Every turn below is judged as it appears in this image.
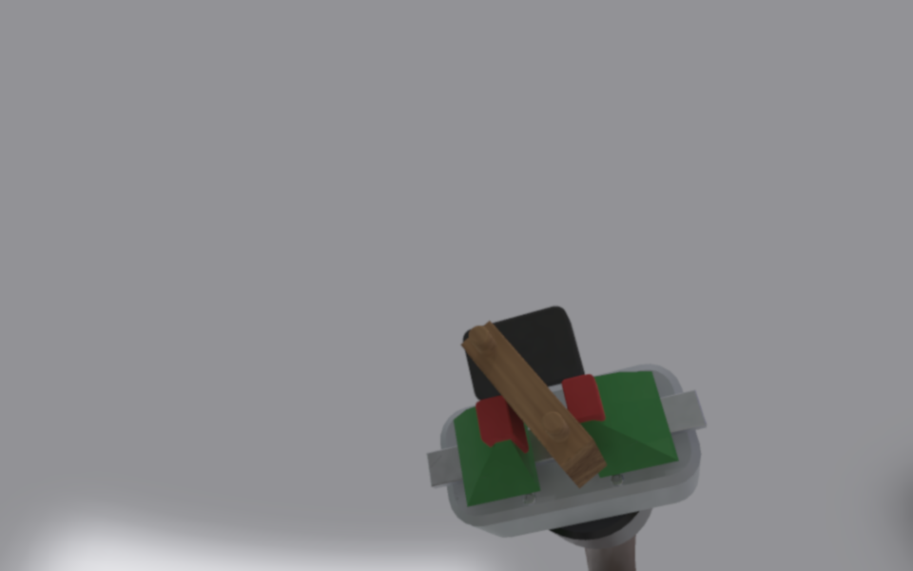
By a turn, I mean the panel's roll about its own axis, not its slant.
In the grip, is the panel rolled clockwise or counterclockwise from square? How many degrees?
counterclockwise, 27.2°

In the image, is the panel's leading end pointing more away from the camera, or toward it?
toward

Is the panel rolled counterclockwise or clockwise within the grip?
counterclockwise
